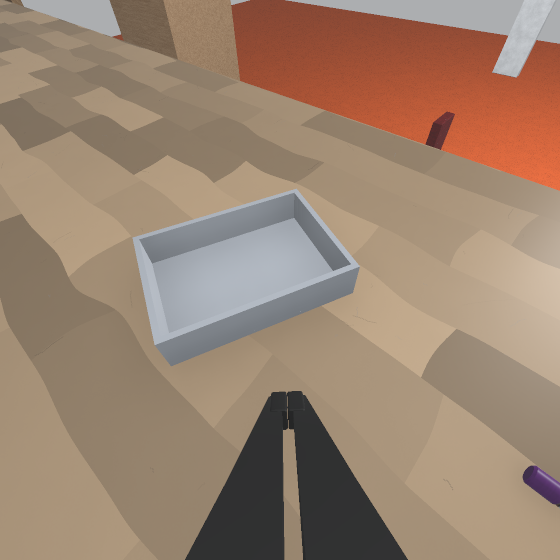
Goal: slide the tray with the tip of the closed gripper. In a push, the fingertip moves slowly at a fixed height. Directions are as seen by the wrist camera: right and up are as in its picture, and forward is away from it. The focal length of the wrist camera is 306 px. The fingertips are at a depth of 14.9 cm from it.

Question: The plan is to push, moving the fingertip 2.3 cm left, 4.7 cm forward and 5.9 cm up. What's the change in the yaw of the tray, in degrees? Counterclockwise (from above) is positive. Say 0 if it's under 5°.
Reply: 0

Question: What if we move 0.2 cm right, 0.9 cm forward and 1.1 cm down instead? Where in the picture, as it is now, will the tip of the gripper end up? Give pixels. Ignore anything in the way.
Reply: [291, 413]

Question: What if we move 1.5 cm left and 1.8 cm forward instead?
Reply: [258, 387]

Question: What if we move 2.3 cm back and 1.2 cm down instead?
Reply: [288, 450]

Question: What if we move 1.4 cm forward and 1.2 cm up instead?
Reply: [286, 366]
